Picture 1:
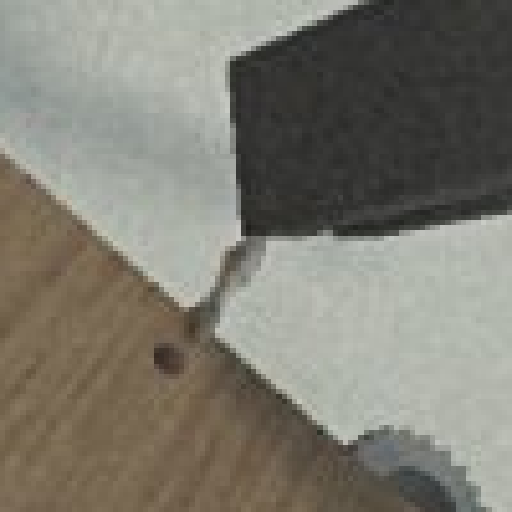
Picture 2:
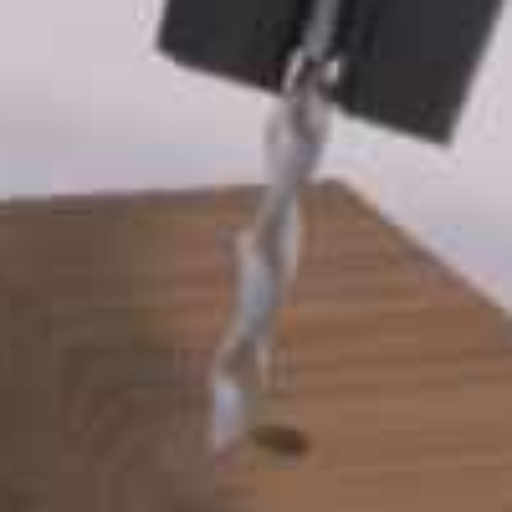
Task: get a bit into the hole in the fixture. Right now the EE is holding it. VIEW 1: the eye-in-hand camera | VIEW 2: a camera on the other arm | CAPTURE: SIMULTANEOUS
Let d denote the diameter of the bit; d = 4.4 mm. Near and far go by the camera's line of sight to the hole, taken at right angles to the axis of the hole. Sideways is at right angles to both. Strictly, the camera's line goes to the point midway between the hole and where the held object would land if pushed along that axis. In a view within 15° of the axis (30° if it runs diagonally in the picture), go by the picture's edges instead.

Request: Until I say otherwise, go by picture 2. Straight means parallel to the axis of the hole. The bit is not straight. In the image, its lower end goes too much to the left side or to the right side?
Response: left
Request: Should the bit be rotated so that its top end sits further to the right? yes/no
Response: no
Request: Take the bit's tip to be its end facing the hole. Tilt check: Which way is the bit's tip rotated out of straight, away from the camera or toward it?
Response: The tip is rotated 9° away from the camera.
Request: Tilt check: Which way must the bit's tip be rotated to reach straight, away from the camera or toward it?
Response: The tip must be rotated 9° toward the camera.
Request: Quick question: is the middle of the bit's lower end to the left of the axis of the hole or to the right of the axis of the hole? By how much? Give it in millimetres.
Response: 4.3 mm left
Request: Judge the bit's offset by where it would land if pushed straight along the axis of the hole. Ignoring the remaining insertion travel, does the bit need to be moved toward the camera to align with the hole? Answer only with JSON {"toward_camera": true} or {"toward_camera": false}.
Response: {"toward_camera": false}
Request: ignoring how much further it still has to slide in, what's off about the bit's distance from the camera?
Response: it's too close
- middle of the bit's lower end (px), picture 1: [190, 333]
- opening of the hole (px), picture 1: [170, 360]
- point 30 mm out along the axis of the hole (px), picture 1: [317, 226]
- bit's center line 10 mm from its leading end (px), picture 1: [226, 281]
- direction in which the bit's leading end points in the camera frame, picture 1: [-0.41, 0.60, 0.69]
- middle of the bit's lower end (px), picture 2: [219, 436]
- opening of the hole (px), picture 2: [278, 439]
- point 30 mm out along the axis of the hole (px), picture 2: [351, 75]
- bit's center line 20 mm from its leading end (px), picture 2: [274, 219]
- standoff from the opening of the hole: 0.5 mm
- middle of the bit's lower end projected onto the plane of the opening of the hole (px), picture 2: [218, 442]
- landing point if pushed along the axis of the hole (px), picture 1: [188, 335]
